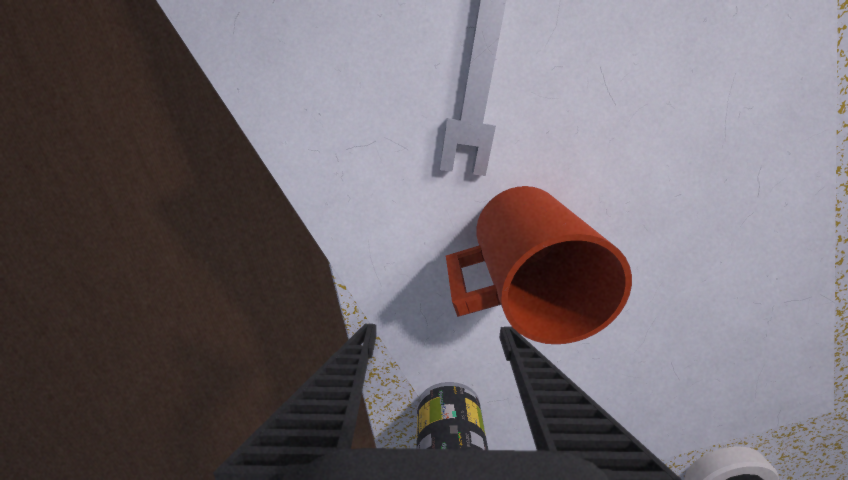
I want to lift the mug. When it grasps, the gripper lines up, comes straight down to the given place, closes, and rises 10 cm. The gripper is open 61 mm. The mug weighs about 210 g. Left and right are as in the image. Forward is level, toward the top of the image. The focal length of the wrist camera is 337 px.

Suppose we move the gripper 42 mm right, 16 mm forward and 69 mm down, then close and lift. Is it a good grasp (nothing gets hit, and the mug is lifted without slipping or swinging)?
Yes.

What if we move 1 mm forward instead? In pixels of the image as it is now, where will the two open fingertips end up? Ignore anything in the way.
(376, 327) and (499, 329)

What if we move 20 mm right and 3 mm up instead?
(417, 333) and (542, 335)

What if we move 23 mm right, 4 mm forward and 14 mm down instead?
(423, 305) and (538, 307)

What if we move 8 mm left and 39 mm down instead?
(372, 287) and (473, 289)
